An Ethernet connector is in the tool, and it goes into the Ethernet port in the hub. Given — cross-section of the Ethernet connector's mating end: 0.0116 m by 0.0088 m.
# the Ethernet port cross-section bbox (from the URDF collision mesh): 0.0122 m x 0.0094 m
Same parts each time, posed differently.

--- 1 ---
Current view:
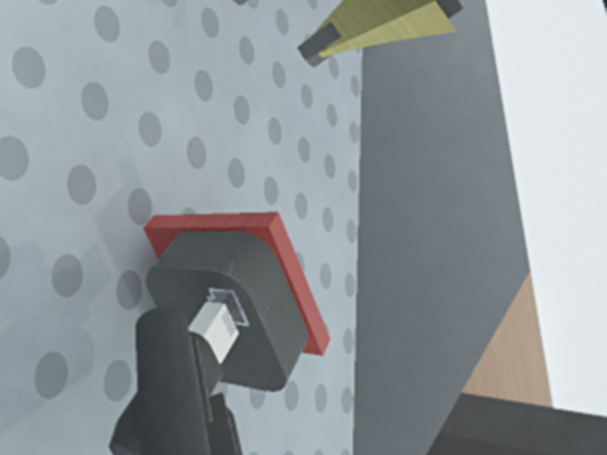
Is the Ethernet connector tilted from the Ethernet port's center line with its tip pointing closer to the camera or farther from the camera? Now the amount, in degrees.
0.0°
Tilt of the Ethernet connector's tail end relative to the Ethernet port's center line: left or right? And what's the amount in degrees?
0.0°
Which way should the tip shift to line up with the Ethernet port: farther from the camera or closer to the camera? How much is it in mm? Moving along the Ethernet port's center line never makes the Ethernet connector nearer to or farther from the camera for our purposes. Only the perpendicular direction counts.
0.0 mm
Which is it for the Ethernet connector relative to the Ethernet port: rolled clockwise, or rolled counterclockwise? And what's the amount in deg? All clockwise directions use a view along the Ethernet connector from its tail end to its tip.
0.0°
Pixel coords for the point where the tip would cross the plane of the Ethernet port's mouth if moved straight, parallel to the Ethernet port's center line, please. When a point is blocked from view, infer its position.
x=228, y=307

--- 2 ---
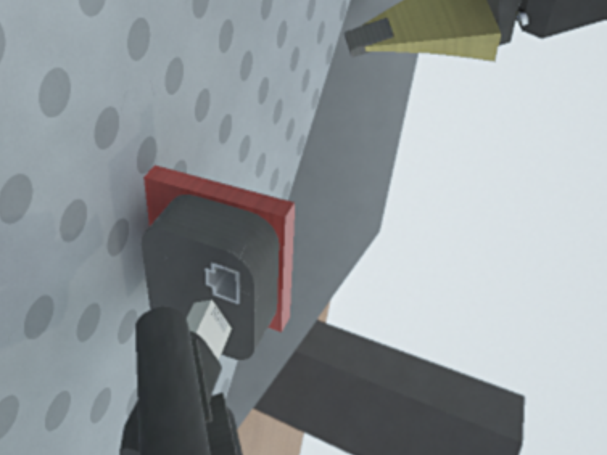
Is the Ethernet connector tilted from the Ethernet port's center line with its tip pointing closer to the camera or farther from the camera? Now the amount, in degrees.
farther, 4.5°
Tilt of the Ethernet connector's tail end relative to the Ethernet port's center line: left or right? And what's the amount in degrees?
right, 6.2°
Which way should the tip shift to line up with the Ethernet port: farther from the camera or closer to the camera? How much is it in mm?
closer, 5.1 mm
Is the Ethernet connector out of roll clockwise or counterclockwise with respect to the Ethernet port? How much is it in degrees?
counterclockwise, 30.7°
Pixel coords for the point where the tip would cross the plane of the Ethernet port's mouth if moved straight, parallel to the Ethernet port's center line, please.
x=225, y=295

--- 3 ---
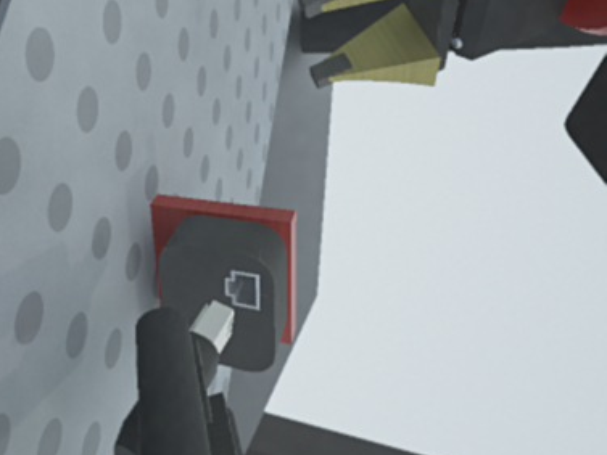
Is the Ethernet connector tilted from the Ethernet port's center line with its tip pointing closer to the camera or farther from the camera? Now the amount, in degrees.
closer, 10.3°
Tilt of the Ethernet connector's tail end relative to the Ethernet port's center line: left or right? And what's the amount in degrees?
left, 7.2°
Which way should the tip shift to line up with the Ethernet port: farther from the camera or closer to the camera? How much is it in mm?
farther, 2.8 mm
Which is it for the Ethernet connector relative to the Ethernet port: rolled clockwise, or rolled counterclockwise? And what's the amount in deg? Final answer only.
clockwise, 9.9°
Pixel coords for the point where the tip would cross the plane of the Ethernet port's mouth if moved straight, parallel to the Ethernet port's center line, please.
x=238, y=279
